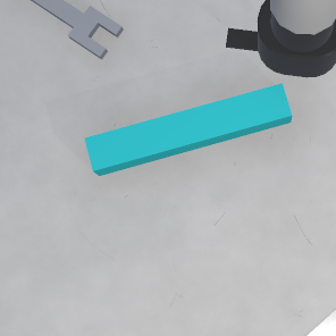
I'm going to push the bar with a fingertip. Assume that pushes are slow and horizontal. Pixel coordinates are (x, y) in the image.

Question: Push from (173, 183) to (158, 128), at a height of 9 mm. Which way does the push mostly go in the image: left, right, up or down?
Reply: up

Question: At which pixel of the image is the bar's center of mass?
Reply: (189, 130)

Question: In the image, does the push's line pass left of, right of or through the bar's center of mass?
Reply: Left of it

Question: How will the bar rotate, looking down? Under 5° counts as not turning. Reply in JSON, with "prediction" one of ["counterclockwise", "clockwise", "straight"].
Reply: {"prediction": "clockwise"}
